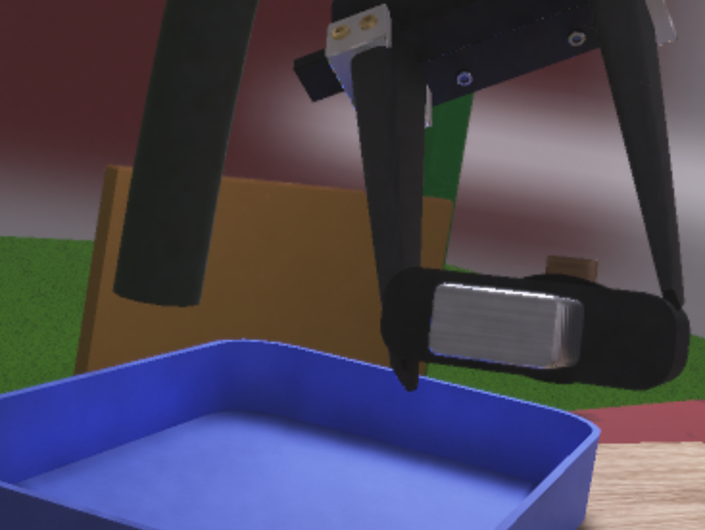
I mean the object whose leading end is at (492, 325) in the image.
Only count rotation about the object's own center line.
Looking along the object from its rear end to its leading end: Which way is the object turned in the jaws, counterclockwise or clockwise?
counterclockwise
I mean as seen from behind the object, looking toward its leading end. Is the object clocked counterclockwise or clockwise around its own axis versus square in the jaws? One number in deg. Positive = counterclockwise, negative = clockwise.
23
